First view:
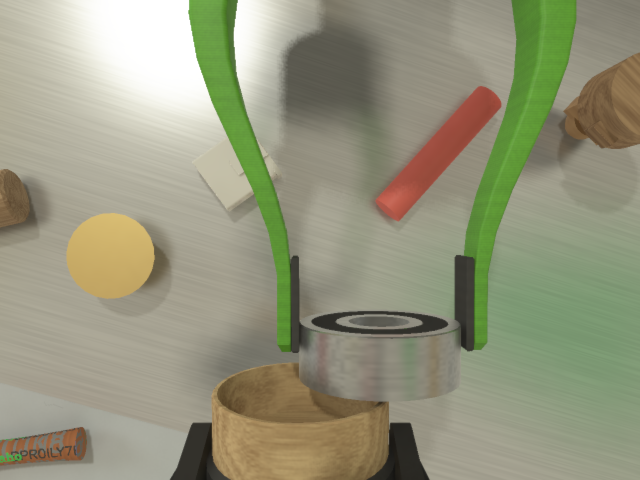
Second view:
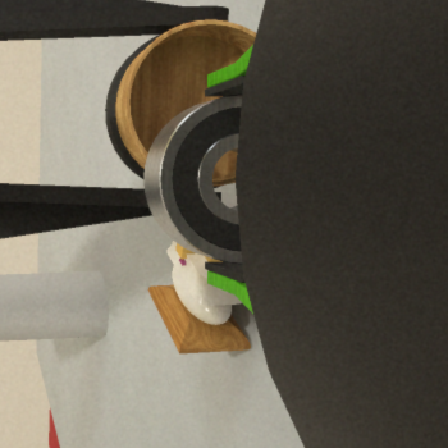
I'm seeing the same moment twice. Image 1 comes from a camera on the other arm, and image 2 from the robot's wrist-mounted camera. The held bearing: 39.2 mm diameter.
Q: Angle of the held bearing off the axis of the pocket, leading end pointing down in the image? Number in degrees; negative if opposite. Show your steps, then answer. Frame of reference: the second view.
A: Leading end at [222, 179]
10 mm back along its center line: [238, 179]
If it were straight, that would be at [236, 179]
The difference has a component of 0.5 px down in the image
At about 4.27 px/mm, that's 0.5 / 4.27 = 0.1 mm
Its back end leans asin(0.1 / 10) = 1° that way, so its leading end points up in the image
Final answer: -1
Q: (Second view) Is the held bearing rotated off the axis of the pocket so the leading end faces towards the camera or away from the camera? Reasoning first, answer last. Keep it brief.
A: If it were straight, the held bearing would be seen about 17° from end-on
It's seen about 21° from end-on
Its back end leans 21 - 17 = 4° away from the camera, so its leading end points towards the camera
Final answer: towards
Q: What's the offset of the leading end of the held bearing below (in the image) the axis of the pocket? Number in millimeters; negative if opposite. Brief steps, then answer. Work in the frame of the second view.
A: Leading end at [222, 179], pocket at [209, 103]
Gap along the axis ≈ 1.9 mm
Pushed straight in, it lands at [220, 179]
Its miss has a component of 76.8 px down in the image
Scale that way ≈ 3.98 px/mm
Offset = 76.8 / 3.98 = 19.3 mm
Final answer: +19.3
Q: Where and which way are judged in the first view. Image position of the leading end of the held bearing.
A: [378, 376]
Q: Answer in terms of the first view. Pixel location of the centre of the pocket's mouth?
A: [300, 388]
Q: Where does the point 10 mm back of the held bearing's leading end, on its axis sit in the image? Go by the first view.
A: [378, 335]
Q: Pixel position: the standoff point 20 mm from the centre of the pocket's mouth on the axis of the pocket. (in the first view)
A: [300, 306]
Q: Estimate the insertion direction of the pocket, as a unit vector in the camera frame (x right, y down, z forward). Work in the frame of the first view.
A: [0.00, 1.00, 0.08]
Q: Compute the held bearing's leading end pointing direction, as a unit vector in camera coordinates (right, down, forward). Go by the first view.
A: [0.00, 1.00, 0.02]
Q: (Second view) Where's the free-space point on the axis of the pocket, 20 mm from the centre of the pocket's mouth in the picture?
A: [236, 92]
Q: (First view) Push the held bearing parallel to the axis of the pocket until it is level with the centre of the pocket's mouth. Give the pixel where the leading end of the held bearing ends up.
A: [378, 383]
